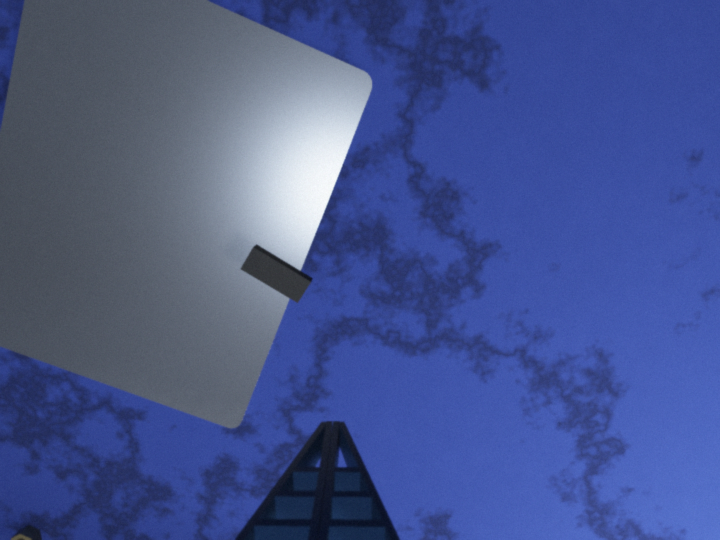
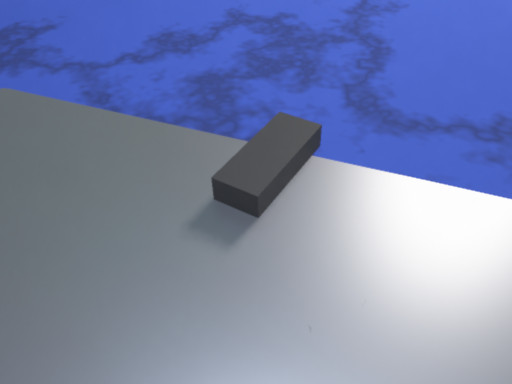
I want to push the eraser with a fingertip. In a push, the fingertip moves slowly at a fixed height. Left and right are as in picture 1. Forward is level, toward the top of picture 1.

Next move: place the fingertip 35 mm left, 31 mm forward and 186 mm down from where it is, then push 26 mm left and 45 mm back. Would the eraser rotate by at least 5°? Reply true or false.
true
